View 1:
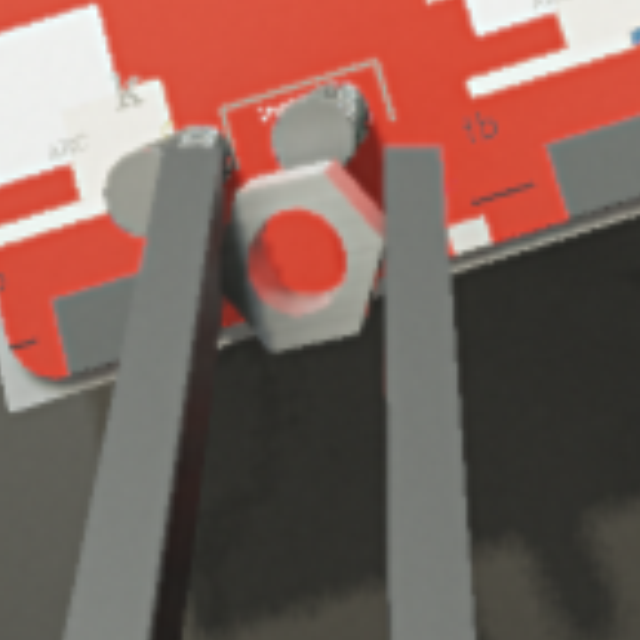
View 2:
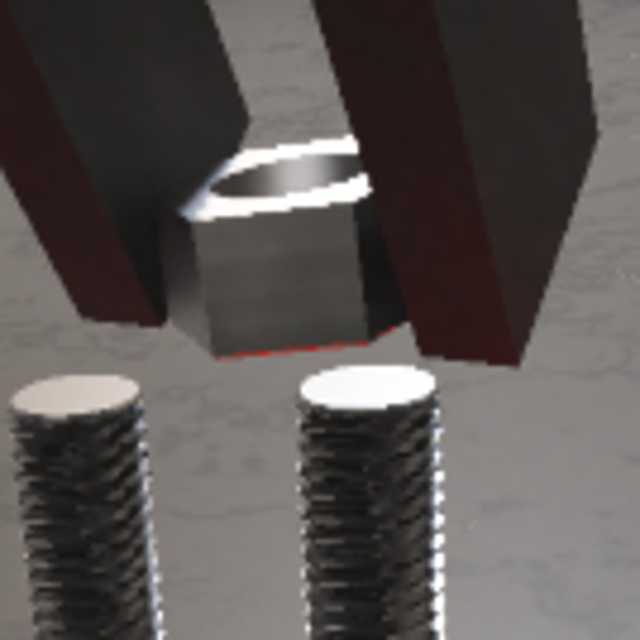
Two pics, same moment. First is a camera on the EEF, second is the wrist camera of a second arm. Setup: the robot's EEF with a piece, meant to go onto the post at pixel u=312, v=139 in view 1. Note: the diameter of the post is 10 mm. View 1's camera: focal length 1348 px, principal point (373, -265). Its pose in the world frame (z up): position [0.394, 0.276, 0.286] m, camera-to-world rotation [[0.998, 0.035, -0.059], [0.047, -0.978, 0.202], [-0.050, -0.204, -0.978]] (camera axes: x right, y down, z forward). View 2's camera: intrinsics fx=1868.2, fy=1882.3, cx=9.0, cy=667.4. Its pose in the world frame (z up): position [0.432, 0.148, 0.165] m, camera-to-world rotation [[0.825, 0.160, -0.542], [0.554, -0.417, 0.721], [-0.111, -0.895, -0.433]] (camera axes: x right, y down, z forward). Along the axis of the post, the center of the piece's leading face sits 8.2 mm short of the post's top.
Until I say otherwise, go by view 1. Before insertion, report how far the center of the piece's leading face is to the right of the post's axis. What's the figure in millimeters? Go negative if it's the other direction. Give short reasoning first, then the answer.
Leading end at (311, 243), post at (312, 139)
Gap along the axis ≈ 8.2 mm
Pushed straight on, it lands at (317, 232)
Its miss has a component of 6.2 px to the right
Scale that way ≈ 8.62 px/mm
Offset = 6.2 / 8.62 = 0.7 mm
Final answer: 0.7
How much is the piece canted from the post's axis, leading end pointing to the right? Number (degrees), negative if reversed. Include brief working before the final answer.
Leading end at (311, 243)
10 mm back along its center line: (294, 264)
If it were straight, that would be at (301, 259)
The difference has a component of 7.3 px to the left
At about 9.8 px/mm, that's 7.3 / 9.8 = 0.7 mm
Its back end leans asin(0.7 / 10) = 4° that way, so its leading end points to the right
Final answer: 4
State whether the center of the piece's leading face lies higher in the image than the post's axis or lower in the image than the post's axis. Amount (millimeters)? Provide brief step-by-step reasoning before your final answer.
Leading end at (311, 243), post at (312, 139)
Gap along the axis ≈ 8.2 mm
Pushed straight on, it lands at (317, 232)
Its miss has a component of 92.9 px toward the bottom of the picture
Scale that way ≈ 9.12 px/mm
Offset = 92.9 / 9.12 = 10.2 mm
Final answer: 10.2 mm lower
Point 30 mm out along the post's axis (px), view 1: (282, 167)
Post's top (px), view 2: (366, 385)
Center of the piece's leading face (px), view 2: (313, 311)
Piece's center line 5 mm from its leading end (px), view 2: (302, 231)
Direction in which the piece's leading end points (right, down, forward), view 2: [0.20, 0.88, 0.43]
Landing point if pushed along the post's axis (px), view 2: (318, 436)
